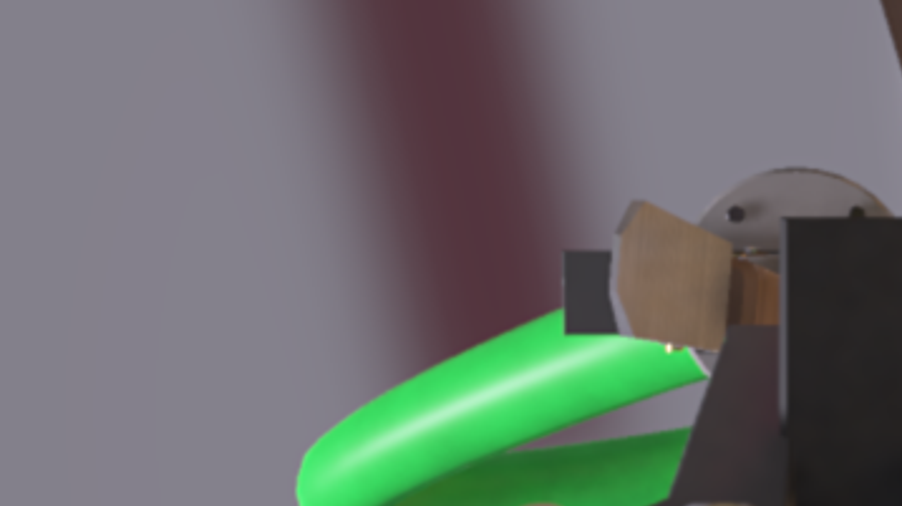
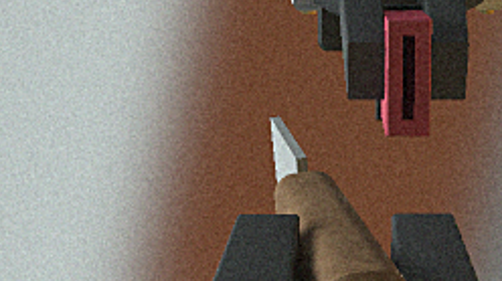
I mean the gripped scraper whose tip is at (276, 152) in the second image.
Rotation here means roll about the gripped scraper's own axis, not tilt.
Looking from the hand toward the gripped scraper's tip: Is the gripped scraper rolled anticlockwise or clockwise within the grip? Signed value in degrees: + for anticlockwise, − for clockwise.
+5
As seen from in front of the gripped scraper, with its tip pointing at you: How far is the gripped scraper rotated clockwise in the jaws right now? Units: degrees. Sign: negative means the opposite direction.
+5
